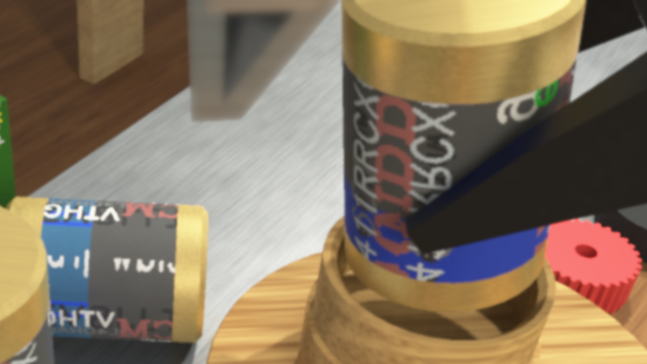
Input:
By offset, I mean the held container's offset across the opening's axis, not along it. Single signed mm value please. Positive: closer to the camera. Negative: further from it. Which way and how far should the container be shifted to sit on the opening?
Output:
1
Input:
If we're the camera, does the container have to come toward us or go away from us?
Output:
toward us
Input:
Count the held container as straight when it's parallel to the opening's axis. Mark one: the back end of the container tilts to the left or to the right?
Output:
left
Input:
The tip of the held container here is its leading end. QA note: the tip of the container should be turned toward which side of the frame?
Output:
Left
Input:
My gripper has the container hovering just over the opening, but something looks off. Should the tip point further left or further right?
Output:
Further left.
